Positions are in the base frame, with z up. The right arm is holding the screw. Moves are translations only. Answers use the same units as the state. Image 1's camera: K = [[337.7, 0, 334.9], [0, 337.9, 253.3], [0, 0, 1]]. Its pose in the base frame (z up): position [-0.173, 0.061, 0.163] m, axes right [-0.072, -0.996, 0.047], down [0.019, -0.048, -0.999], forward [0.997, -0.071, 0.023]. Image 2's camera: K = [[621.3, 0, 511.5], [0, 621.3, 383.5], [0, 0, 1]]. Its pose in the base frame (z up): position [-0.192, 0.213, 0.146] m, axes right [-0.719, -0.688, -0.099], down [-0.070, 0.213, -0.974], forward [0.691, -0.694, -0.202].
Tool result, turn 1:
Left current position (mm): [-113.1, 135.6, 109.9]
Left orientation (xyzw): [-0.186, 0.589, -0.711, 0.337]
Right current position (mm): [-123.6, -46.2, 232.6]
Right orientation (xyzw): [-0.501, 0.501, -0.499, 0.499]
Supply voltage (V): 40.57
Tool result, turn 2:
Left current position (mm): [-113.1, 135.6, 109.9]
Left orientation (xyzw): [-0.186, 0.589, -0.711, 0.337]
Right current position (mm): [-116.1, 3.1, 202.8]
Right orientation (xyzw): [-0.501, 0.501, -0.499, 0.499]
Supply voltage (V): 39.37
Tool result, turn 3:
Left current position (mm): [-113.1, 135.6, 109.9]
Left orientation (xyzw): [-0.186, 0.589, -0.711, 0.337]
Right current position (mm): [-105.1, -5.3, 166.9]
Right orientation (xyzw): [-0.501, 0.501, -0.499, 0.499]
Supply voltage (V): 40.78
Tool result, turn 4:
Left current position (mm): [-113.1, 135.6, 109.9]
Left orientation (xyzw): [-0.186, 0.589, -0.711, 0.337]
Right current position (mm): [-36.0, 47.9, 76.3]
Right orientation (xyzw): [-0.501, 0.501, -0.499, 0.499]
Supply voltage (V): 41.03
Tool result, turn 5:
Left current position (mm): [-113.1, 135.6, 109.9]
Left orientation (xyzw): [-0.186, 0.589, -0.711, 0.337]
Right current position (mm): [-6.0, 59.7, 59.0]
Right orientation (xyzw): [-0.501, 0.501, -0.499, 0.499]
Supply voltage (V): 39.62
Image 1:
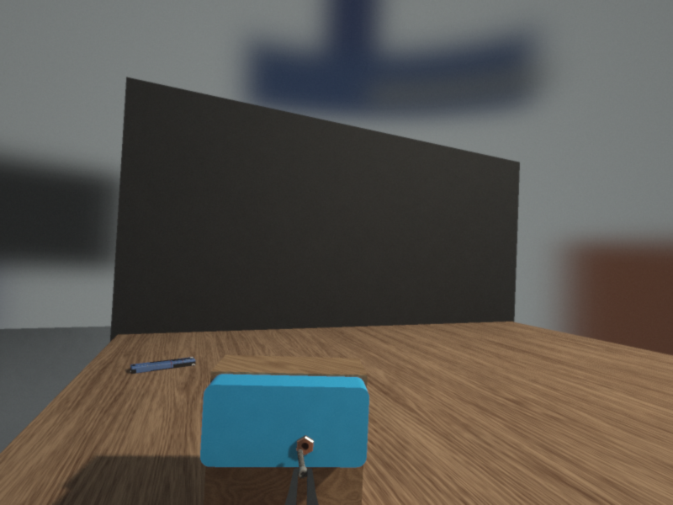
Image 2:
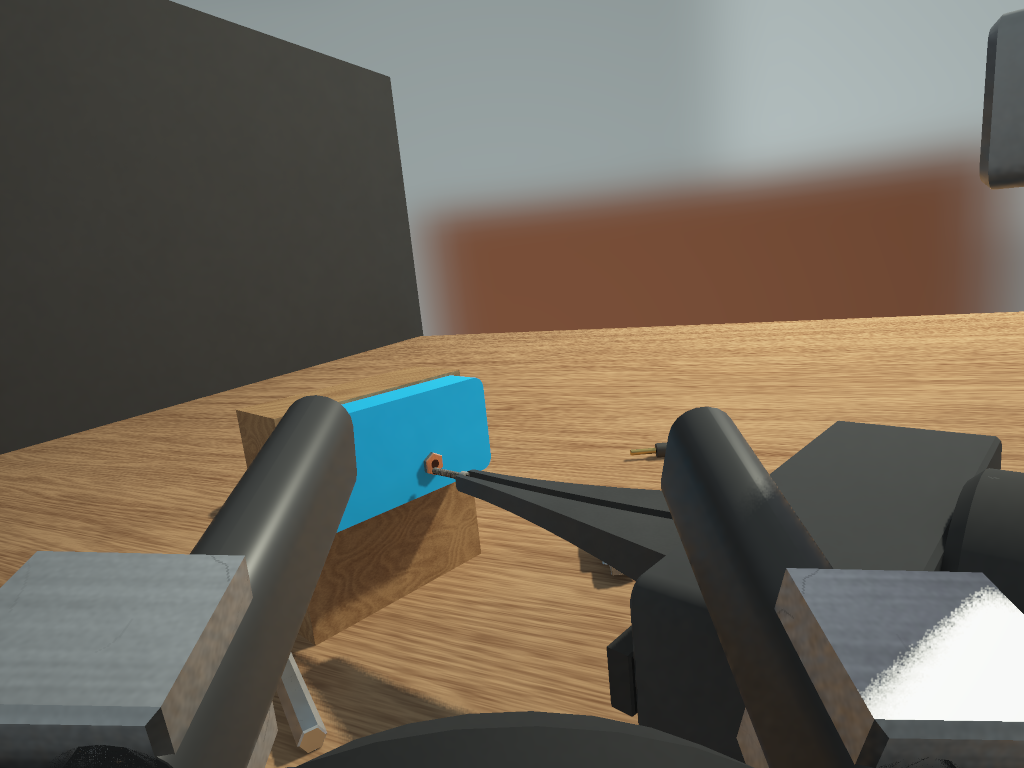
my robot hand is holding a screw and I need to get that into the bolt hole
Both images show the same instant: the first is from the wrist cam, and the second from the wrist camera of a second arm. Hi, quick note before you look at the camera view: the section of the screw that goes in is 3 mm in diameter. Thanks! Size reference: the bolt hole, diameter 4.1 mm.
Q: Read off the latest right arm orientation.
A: [-0.501, 0.501, -0.499, 0.499]
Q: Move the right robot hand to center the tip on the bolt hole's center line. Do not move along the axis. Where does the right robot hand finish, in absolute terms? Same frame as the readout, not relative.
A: [-6.0, 57.2, 60.8]
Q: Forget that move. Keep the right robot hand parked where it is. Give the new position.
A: [-6.0, 59.7, 59.0]
